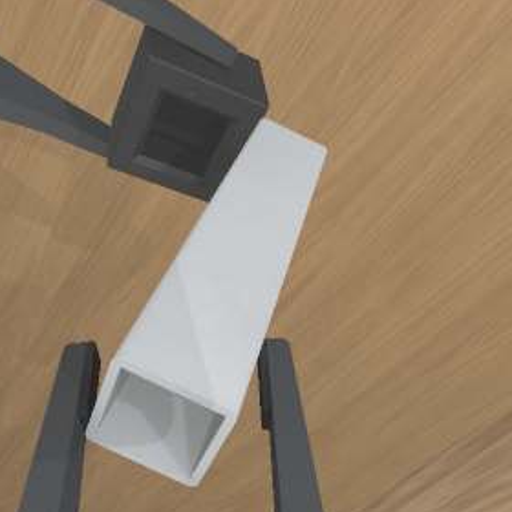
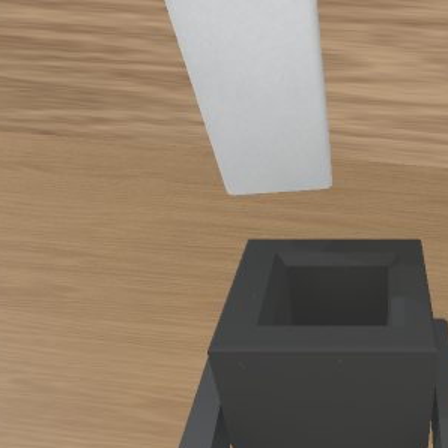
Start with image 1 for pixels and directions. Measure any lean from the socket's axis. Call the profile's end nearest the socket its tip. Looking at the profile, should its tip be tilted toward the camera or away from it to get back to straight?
toward
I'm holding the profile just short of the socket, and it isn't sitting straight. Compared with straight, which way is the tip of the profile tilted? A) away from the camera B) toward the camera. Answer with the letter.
A
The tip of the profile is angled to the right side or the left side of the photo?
It is angled to the right side.
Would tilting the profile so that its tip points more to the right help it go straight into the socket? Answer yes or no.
no
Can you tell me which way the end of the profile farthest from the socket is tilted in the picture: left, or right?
Left
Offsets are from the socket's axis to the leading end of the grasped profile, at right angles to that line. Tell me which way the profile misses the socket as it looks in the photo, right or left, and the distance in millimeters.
Right, 26.2 millimeters
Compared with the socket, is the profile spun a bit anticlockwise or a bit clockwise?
anticlockwise
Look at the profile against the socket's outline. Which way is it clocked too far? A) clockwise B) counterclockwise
B
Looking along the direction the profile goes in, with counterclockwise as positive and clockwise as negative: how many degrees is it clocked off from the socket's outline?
5°
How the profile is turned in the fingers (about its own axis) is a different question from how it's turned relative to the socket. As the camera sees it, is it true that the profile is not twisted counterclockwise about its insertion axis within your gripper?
Yes
